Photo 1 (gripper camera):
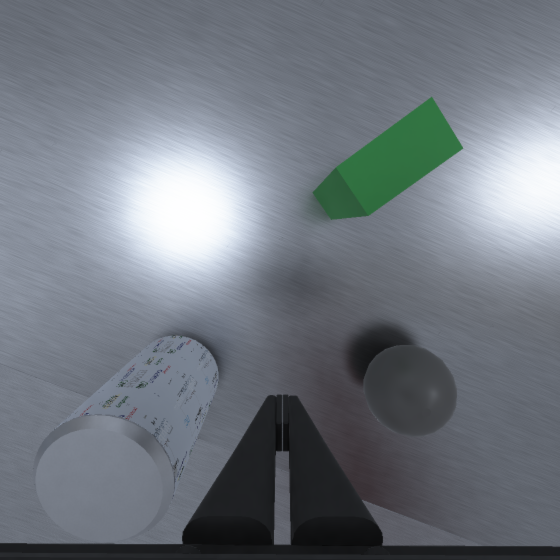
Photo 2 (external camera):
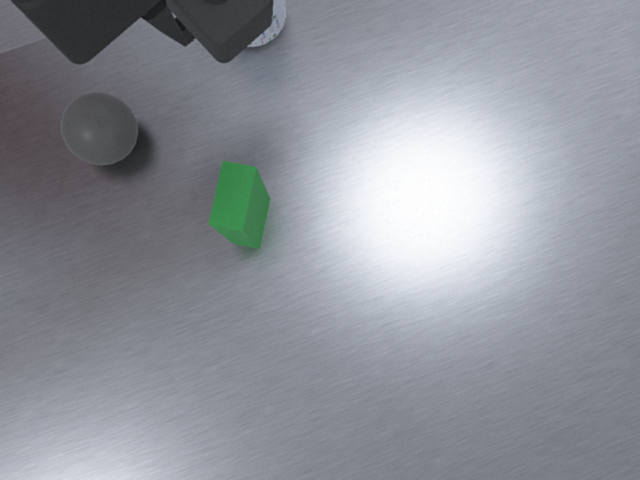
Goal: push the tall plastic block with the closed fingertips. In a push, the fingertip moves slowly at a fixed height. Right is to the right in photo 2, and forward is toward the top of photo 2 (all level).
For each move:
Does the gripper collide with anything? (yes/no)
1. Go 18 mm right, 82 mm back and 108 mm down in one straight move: yes
